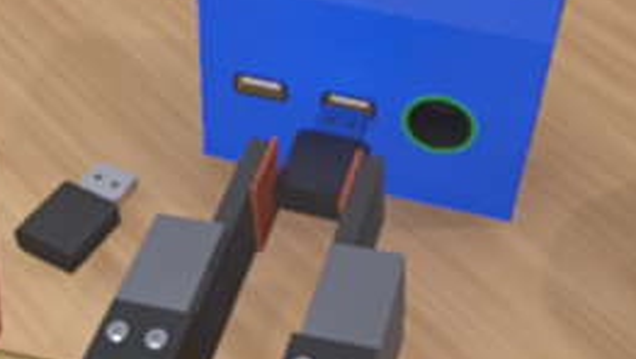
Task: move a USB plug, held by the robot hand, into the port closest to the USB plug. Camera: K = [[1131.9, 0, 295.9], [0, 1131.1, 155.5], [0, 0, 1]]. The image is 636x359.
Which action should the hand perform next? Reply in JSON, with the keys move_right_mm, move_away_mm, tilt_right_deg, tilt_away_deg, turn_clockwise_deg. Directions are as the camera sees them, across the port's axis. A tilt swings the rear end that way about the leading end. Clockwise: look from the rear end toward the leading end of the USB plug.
{"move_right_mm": 0.0, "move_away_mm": -0.1, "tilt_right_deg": 0, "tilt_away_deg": 0, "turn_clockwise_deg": 0}

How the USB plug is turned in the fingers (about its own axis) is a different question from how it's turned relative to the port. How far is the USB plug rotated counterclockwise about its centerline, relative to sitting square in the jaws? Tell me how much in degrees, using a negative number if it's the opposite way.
-5

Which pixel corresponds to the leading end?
[345, 114]

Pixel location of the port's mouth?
[348, 106]

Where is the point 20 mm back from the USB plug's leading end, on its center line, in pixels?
[325, 168]

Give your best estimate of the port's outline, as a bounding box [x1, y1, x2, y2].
[324, 94, 372, 117]

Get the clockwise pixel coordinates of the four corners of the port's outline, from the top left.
[325, 94], [372, 103], [371, 117], [324, 108]

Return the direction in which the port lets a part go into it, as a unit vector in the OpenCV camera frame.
[0.27, -0.67, 0.69]

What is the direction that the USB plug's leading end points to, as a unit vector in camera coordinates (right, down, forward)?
[0.27, -0.67, 0.69]

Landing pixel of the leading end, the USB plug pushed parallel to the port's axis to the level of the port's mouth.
[348, 106]

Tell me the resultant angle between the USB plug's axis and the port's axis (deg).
0 degrees
